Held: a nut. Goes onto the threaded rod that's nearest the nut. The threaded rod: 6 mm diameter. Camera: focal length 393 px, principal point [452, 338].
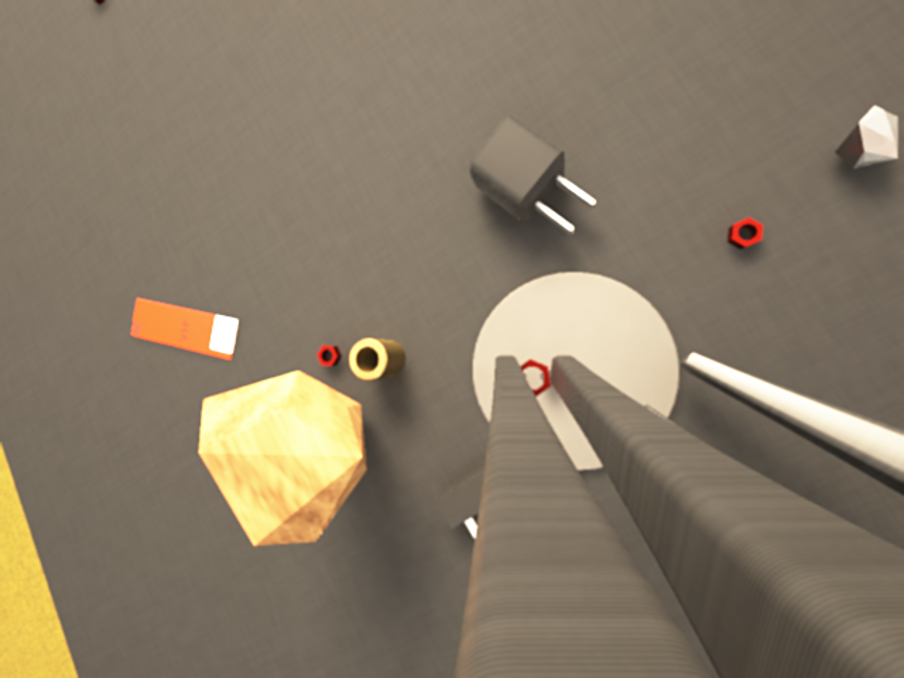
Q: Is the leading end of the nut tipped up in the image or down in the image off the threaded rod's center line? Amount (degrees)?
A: 0°
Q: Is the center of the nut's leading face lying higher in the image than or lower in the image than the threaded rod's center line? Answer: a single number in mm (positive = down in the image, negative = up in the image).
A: -2.2
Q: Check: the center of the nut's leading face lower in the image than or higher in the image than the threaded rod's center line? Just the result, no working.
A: higher
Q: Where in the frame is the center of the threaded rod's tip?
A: [547, 375]
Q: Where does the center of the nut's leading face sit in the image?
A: [533, 377]
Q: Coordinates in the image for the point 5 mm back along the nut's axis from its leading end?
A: [532, 378]
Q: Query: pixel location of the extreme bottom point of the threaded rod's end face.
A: [547, 383]
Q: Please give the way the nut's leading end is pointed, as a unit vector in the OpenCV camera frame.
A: [0.25, 0.04, 0.97]
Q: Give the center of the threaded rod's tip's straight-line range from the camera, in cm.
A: 16.3 cm
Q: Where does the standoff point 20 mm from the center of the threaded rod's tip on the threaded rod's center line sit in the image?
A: [546, 379]
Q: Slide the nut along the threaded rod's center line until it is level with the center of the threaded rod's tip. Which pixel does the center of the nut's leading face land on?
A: [538, 370]
